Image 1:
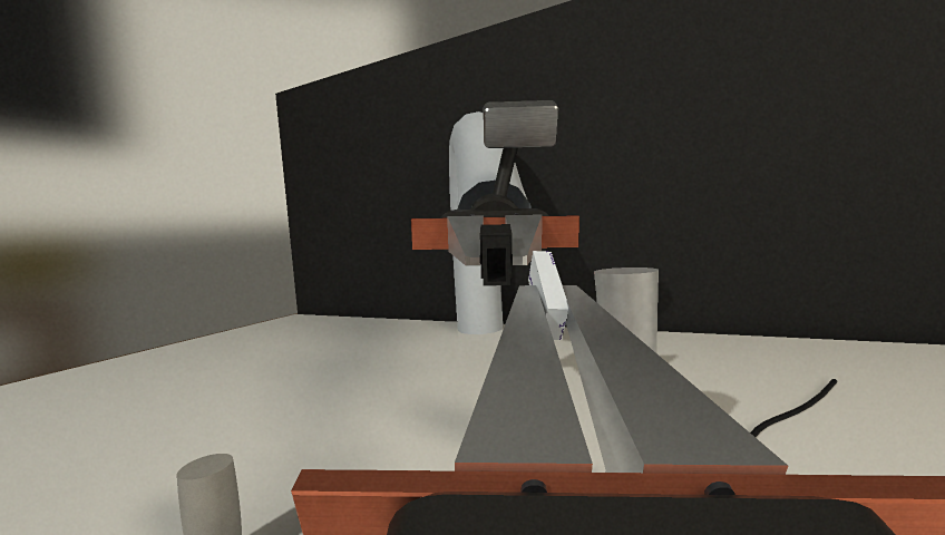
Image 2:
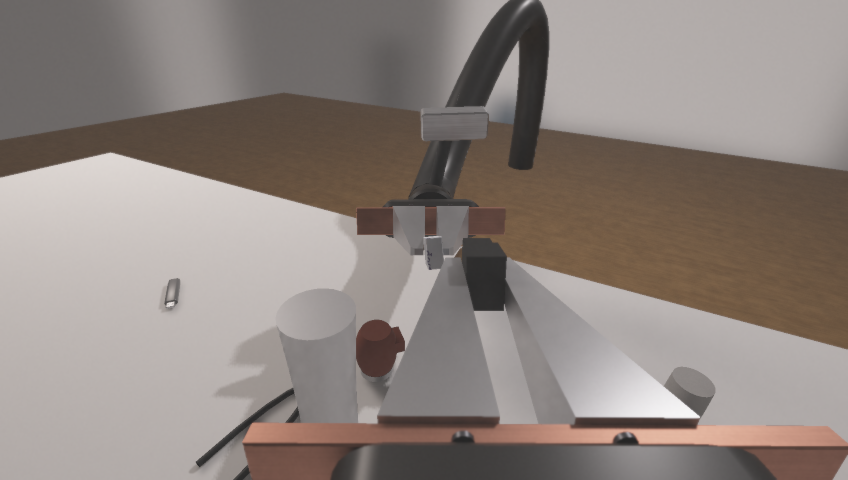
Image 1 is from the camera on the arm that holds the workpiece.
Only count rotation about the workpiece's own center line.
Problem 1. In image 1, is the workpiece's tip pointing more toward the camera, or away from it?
away
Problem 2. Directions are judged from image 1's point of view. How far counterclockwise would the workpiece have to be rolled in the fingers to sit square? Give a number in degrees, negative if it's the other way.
6
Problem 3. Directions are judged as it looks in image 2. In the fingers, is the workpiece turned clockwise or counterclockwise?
counterclockwise
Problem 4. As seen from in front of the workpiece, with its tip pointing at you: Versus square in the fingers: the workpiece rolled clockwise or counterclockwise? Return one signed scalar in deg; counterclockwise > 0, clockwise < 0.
6
